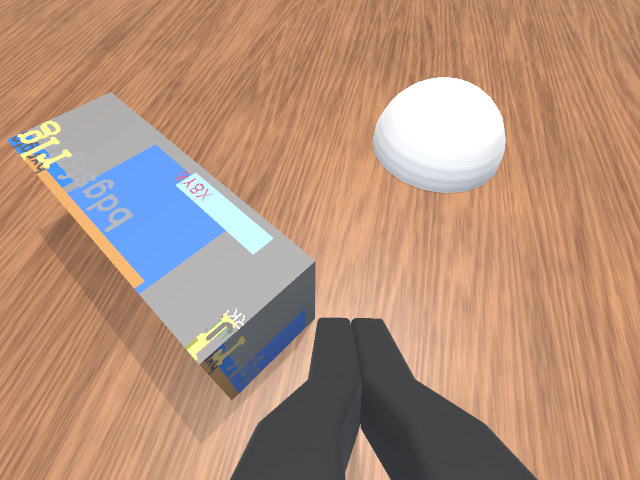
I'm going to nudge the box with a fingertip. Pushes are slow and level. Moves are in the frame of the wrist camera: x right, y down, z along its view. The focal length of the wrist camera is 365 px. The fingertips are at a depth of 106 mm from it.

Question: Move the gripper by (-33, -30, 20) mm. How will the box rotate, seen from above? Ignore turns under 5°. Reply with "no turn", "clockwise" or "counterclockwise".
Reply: counterclockwise
